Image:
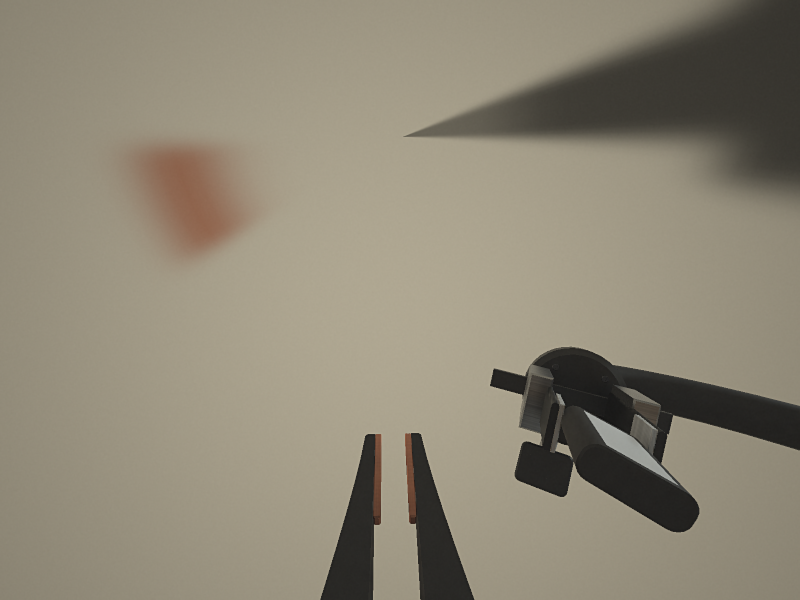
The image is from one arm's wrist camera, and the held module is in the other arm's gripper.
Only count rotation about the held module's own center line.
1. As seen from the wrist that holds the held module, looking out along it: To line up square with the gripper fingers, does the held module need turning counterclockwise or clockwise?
clockwise

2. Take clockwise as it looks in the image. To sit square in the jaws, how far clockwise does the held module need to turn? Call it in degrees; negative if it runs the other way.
-15

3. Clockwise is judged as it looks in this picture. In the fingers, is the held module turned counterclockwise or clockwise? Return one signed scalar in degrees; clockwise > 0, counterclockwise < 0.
15

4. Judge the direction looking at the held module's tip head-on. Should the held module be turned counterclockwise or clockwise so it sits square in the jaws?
counterclockwise
